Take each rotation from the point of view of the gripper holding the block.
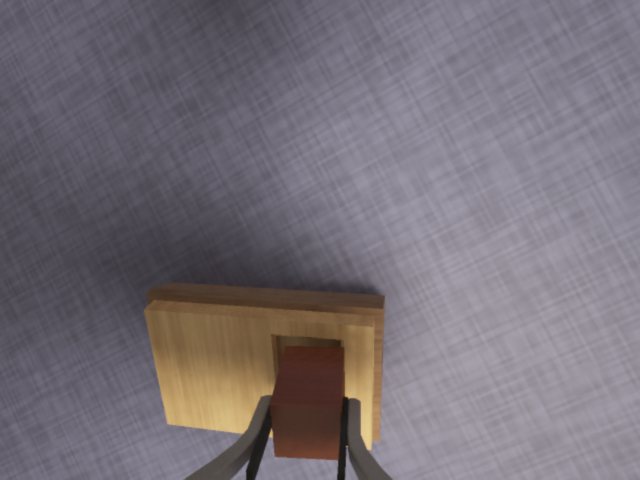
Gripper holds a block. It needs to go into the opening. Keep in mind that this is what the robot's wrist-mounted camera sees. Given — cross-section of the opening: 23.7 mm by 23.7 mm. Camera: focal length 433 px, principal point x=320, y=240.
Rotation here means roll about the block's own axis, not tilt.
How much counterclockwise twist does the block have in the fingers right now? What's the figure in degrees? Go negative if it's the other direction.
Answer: 0.0
